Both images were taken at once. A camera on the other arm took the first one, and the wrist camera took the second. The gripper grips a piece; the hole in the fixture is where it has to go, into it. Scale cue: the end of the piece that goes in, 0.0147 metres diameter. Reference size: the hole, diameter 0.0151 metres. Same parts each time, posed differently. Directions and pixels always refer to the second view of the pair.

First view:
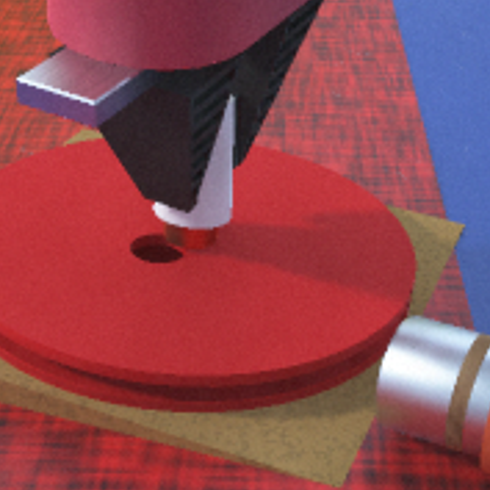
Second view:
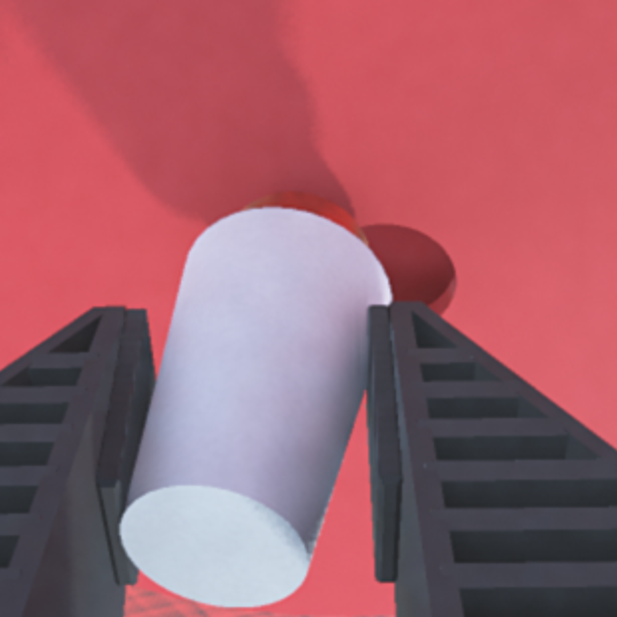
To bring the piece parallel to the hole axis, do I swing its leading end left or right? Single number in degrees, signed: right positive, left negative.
-5
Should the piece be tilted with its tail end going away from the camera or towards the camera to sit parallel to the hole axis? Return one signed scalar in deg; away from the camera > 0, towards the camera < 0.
-1
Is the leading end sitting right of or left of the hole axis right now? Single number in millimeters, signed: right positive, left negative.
-9
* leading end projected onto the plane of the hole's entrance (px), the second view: [300, 243]

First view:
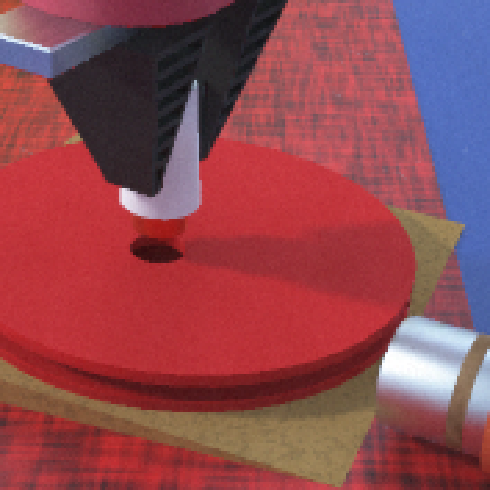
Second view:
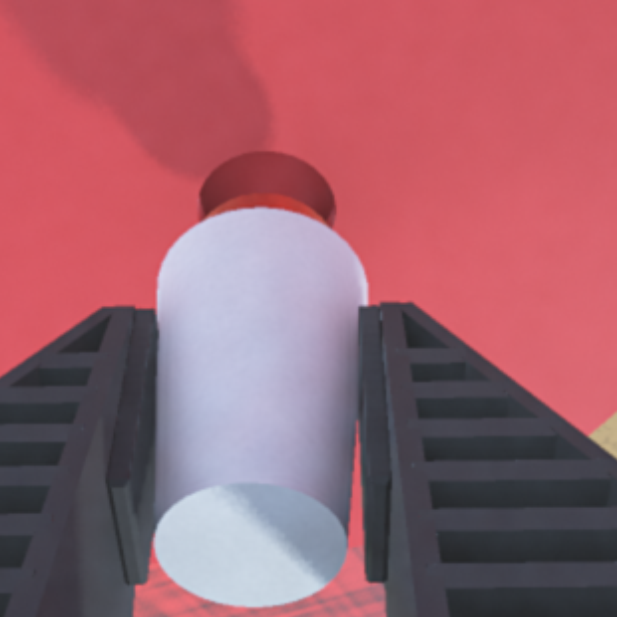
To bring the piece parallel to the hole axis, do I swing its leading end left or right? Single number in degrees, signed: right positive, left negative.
0
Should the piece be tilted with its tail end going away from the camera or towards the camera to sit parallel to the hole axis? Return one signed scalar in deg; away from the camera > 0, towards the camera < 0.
0
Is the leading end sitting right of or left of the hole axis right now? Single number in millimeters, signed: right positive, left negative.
0
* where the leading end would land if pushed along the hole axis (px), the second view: [266, 210]
